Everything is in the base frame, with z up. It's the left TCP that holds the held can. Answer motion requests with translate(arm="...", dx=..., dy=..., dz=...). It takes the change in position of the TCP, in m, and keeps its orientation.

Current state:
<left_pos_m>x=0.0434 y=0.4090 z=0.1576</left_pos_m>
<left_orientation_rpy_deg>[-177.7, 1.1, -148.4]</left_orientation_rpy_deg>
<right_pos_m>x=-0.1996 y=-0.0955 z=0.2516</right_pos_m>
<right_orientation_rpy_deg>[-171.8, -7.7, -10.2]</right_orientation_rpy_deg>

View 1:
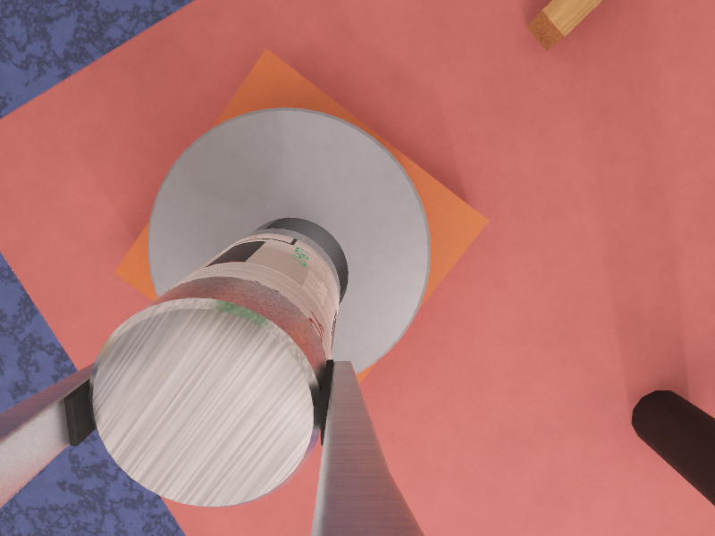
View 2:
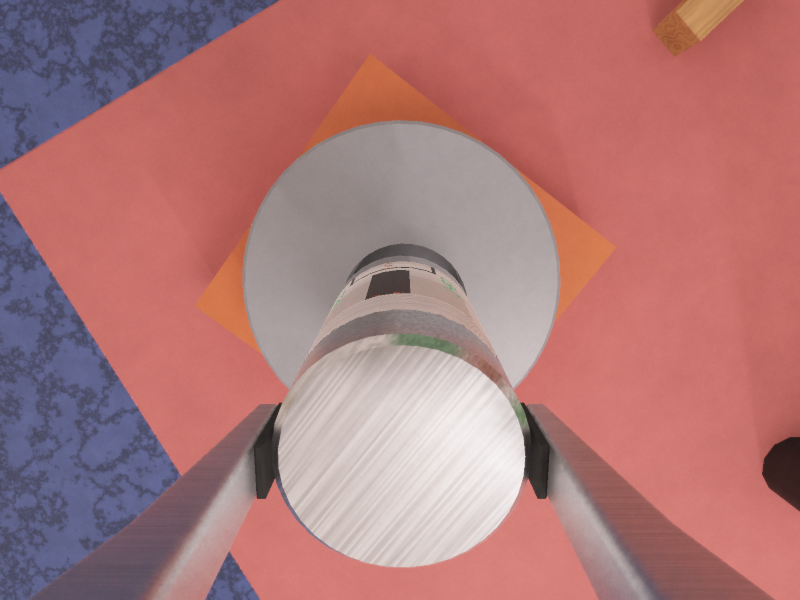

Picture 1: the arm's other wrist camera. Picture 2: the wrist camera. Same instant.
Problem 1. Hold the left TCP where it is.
translate(arm="left", dx=0.0000, dy=0.0000, dz=0.0000)

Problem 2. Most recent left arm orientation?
[-177.7, 1.1, -148.4]
